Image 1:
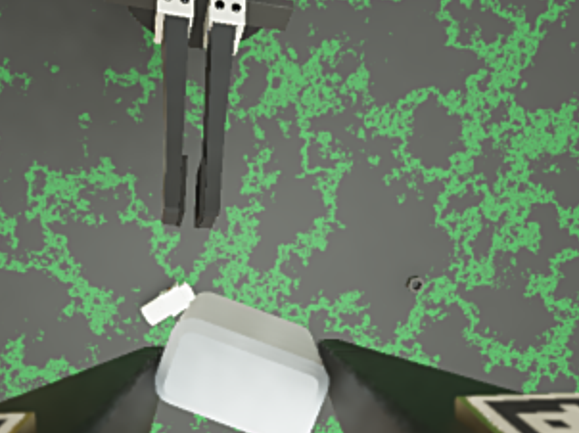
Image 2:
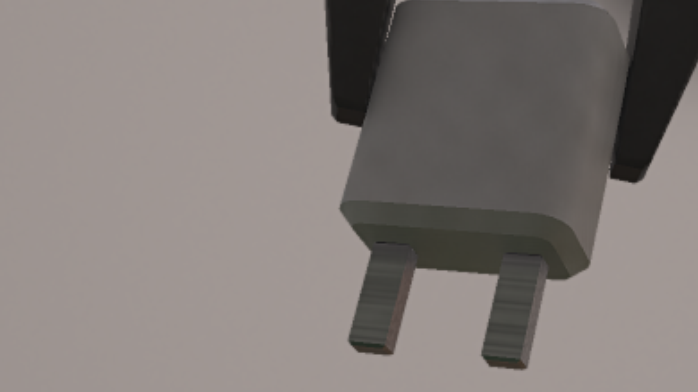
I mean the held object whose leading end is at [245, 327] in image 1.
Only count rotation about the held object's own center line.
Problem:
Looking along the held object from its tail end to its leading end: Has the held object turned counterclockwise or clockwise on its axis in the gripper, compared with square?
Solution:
clockwise

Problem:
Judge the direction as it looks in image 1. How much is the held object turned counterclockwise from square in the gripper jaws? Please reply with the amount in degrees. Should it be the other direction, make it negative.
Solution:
-23
